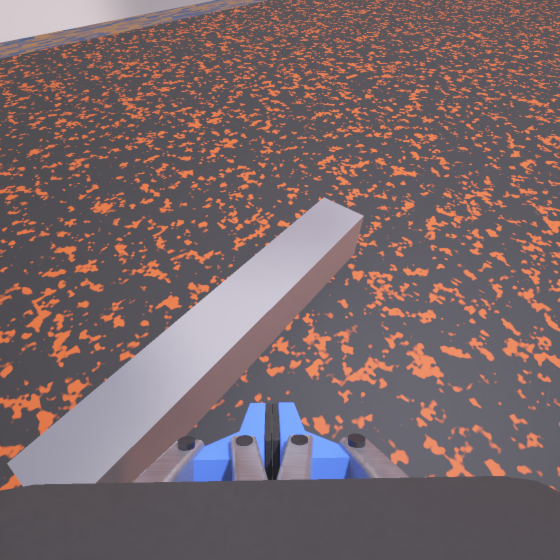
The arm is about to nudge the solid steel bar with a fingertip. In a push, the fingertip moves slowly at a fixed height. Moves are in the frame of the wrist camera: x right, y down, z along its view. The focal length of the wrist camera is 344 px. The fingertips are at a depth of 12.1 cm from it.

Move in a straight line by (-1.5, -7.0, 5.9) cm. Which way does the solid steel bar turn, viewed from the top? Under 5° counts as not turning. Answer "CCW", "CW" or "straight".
CCW
